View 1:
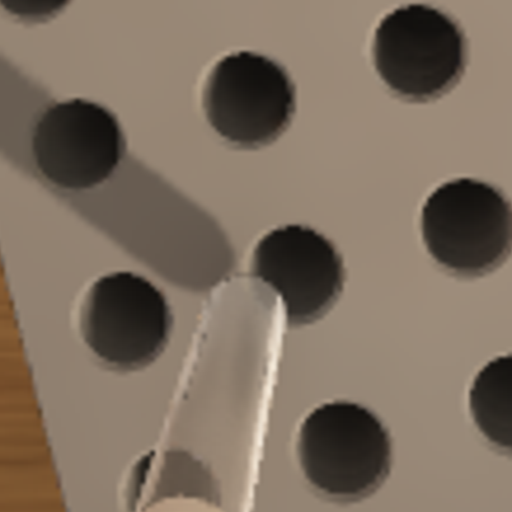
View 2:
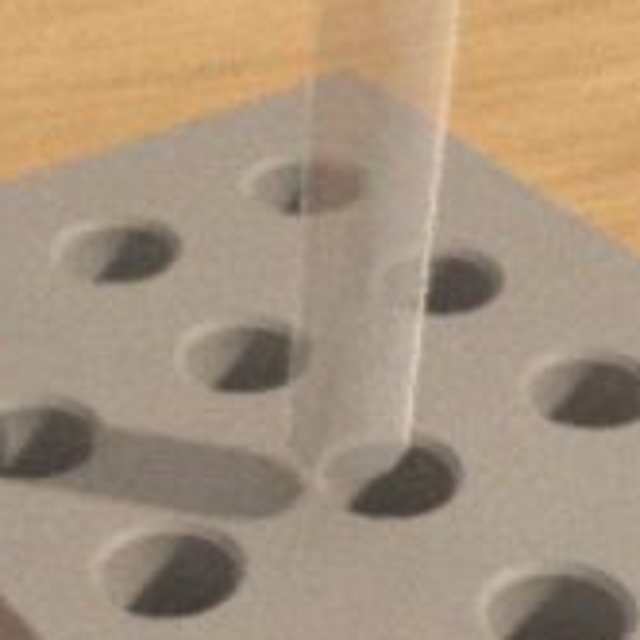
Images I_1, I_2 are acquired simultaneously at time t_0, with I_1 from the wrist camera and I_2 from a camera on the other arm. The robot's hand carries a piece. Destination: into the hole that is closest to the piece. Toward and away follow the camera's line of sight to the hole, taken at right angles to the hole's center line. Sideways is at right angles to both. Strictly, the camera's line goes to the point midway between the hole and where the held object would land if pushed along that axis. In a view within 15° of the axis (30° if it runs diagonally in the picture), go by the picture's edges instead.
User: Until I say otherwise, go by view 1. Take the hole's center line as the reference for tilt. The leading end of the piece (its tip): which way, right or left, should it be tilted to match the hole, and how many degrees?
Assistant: Right, 4°
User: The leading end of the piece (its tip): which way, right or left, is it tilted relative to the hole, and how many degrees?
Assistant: Left, 4°
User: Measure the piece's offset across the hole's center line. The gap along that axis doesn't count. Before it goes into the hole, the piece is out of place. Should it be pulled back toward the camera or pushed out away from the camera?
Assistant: Pulled back
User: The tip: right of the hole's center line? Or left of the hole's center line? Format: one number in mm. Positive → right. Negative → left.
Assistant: -3.2
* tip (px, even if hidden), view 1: (244, 313)
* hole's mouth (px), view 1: (292, 273)
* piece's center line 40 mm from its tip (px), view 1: (198, 492)
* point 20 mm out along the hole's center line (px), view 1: (269, 333)
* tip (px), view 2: (346, 446)
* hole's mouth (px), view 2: (389, 472)
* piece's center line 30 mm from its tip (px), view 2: (379, 75)
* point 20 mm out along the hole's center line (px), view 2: (395, 245)
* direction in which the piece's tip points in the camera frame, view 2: [-0.07, 0.70, 0.72]
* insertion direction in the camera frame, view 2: [0.00, 0.72, 0.70]
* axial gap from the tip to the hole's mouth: 5.5 mm
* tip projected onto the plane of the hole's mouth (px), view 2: (345, 505)
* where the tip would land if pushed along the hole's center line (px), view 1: (252, 297)
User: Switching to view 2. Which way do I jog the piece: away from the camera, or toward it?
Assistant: away
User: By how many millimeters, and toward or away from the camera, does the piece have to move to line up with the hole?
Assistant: 4.2 mm away from the camera.
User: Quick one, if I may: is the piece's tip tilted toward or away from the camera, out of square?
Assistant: Away
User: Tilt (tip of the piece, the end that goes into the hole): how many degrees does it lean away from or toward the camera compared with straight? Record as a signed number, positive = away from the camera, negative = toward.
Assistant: 2°
